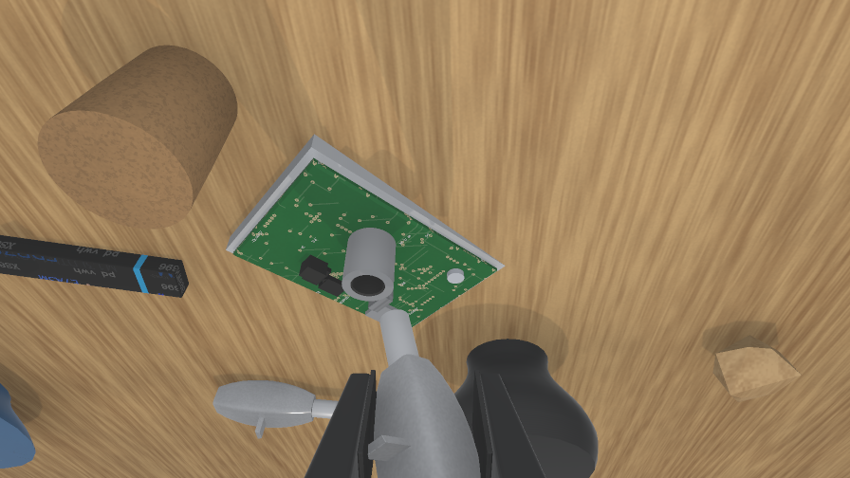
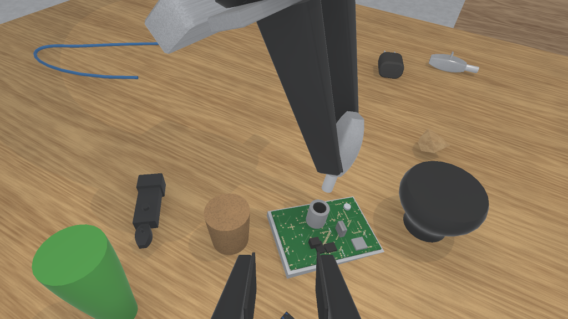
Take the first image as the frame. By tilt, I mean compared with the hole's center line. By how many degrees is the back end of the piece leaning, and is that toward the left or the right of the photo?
13°, toward the right.
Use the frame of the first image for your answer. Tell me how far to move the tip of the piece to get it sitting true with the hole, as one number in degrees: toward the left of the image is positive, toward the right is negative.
-13°
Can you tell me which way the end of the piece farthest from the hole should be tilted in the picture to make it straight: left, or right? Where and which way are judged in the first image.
Left
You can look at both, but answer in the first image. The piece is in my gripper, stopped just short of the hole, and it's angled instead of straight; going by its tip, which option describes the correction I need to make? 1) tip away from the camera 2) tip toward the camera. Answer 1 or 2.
2
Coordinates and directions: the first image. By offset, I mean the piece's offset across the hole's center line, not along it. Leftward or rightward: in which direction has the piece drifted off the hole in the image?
Rightward
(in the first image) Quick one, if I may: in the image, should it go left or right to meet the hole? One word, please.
left
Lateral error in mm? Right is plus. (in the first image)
7.9 mm
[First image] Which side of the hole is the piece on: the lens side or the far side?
the lens side
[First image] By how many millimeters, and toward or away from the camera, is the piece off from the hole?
2.2 mm toward the camera.
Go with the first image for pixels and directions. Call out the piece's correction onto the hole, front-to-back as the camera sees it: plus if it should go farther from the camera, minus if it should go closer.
+2.2 mm
